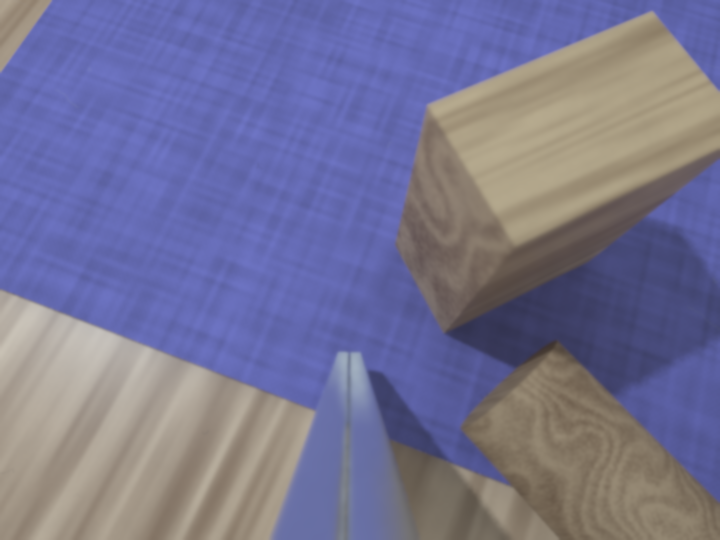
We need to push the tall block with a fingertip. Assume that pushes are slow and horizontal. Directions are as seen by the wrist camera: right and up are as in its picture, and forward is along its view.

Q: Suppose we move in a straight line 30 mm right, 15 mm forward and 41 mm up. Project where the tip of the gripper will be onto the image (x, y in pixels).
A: (454, 219)

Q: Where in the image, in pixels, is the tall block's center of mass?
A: (528, 202)

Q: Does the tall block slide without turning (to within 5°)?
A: No
